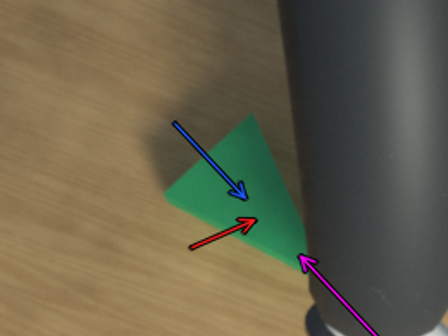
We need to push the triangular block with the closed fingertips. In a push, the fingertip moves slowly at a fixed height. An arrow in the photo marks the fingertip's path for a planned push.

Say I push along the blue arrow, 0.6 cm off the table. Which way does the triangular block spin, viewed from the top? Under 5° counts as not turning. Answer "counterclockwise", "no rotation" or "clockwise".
no rotation
